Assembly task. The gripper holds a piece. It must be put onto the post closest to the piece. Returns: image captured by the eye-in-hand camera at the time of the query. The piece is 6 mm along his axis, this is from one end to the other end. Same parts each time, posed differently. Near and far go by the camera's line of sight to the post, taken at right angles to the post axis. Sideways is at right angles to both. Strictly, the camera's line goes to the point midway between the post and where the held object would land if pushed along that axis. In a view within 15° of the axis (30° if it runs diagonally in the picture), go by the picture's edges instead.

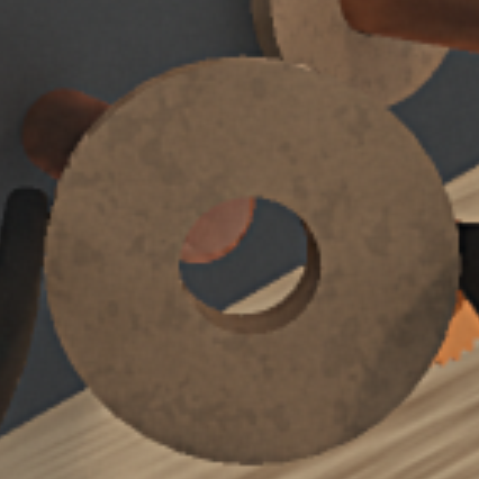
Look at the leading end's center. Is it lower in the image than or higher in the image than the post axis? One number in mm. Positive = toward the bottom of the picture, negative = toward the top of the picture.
2

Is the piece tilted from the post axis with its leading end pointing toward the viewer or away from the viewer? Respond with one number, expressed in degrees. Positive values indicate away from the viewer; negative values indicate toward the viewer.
23.8
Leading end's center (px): (240, 249)
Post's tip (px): (214, 212)
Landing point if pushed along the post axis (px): (195, 224)

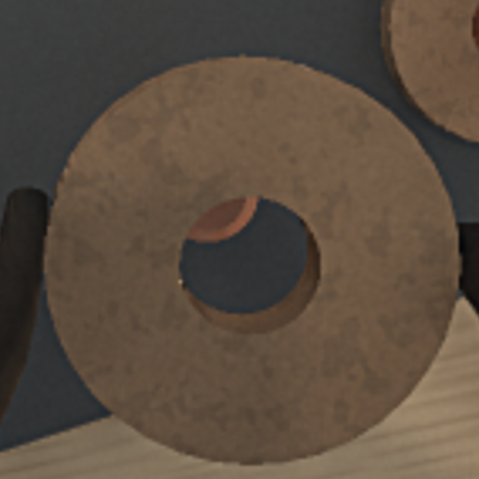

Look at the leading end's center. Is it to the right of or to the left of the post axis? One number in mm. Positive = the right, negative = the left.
0

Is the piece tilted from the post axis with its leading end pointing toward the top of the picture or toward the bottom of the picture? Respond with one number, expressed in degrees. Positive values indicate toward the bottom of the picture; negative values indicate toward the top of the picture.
0.0
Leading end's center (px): (240, 249)
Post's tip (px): (209, 195)
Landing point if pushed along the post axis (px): (209, 195)

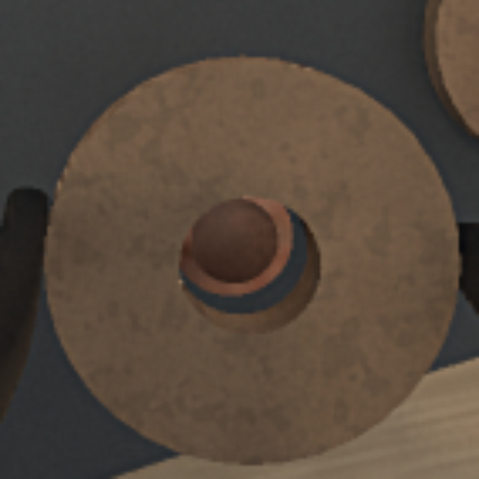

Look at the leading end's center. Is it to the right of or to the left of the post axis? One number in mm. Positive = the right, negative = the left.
0

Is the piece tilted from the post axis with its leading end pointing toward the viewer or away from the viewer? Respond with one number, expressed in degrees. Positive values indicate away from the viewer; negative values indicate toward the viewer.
0.0
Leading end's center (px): (240, 249)
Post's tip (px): (233, 240)
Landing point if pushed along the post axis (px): (234, 239)

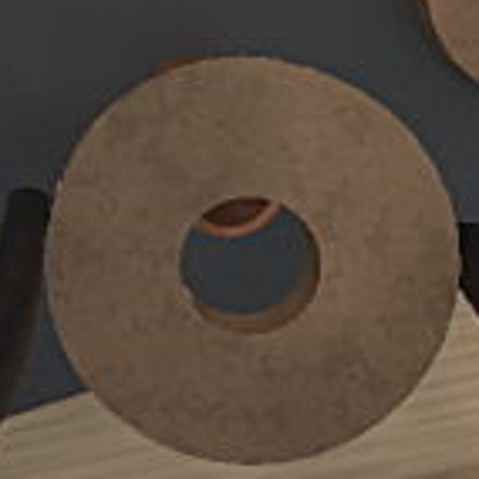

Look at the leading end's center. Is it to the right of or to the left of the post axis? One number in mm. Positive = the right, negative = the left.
-2

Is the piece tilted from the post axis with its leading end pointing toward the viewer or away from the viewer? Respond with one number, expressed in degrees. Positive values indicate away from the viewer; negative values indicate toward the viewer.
6.7
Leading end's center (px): (240, 249)
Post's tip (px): (231, 187)
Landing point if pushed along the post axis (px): (224, 214)

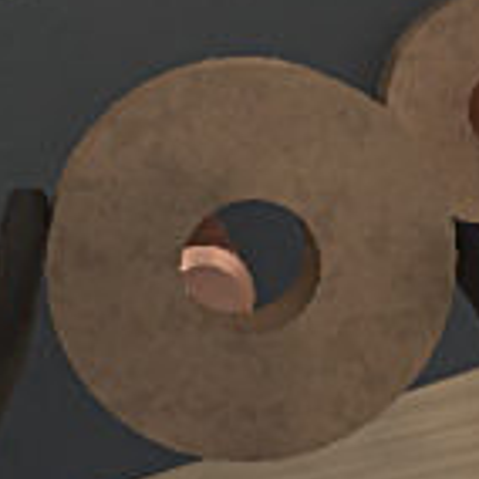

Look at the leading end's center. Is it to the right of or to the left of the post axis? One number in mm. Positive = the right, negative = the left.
6

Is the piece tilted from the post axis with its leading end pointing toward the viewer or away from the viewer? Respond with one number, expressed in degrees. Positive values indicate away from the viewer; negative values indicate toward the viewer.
-3.4
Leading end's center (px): (238, 248)
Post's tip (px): (205, 299)
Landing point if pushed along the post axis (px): (208, 196)

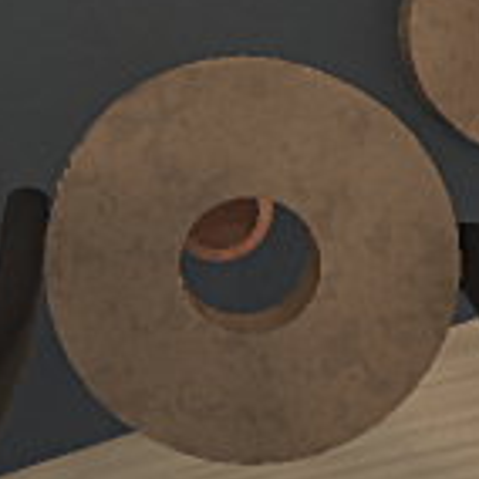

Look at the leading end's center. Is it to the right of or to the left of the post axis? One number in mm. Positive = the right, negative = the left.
0

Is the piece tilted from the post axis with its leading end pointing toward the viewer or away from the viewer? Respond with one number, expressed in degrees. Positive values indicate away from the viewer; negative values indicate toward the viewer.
0.1
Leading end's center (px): (240, 249)
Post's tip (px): (219, 211)
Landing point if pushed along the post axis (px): (219, 212)

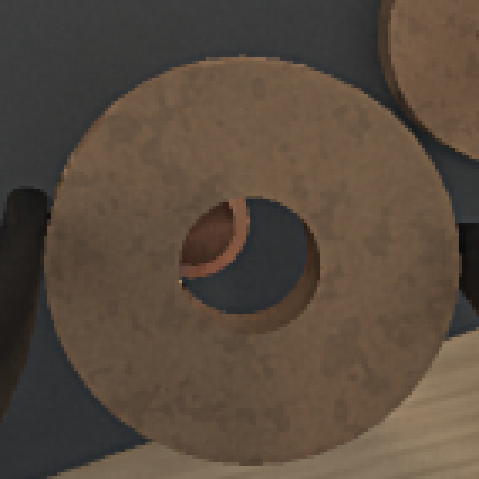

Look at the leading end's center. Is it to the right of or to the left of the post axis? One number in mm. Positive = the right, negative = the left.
4

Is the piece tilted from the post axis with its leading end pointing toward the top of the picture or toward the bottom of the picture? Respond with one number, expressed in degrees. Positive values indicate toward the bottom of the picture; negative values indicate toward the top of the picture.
-0.9
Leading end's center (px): (240, 249)
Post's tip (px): (193, 224)
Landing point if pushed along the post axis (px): (224, 227)

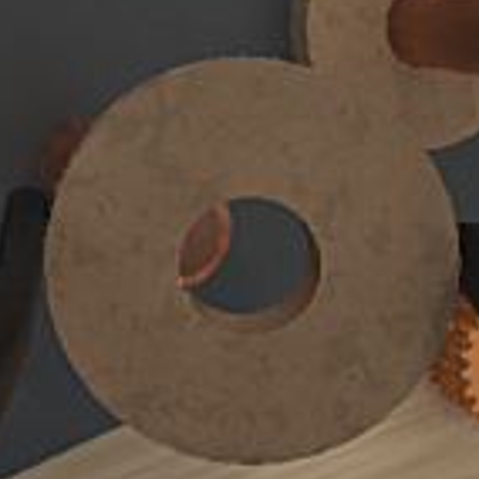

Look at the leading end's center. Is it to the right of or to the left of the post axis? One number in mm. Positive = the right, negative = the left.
4
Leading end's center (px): (240, 249)
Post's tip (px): (181, 235)
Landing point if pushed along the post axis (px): (217, 233)
